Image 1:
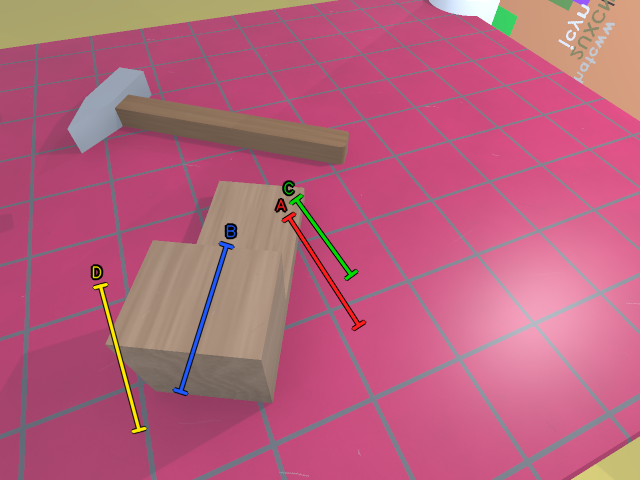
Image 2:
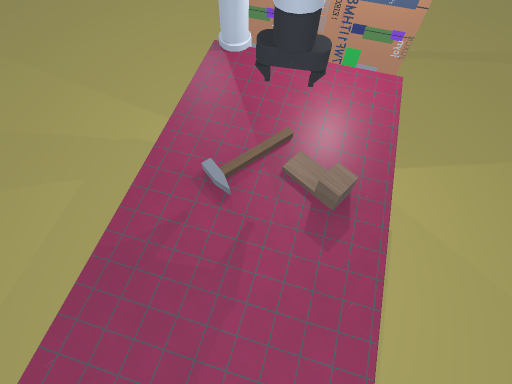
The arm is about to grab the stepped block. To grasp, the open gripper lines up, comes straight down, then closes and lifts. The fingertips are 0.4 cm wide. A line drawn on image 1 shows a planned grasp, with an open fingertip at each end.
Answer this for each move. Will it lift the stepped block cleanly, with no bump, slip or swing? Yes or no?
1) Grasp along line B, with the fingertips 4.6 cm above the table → Yes
